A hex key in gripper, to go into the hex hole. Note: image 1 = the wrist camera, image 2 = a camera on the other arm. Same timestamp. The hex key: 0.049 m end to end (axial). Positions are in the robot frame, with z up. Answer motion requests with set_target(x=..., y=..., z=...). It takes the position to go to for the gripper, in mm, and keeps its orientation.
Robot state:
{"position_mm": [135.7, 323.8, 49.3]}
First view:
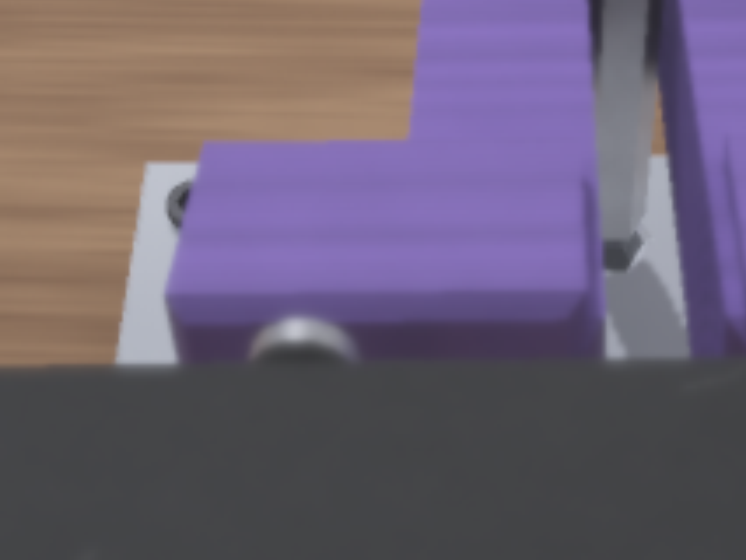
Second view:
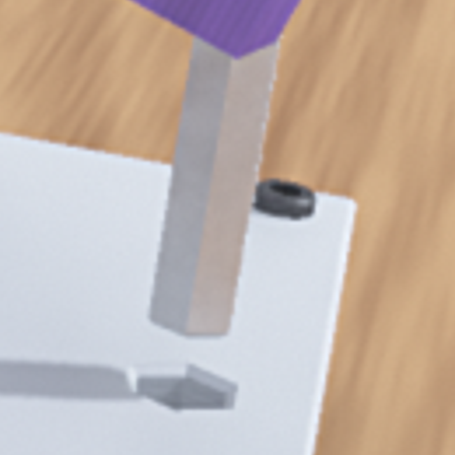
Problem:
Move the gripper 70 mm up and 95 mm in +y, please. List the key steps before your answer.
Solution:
Now at [135.7, 323.8, 49.3]
Move by [0.0, 95.0, 70.0]
x: 135.7 + 0.0 = 135.7
y: 323.8 + 95.0 = 418.8
z: 49.3 + 70.0 = 119.3
Final answer: set_target(x=135.7, y=418.8, z=119.3)
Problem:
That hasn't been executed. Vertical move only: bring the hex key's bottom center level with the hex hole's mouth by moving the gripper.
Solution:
set_target(x=135.7, y=323.8, z=44.6)
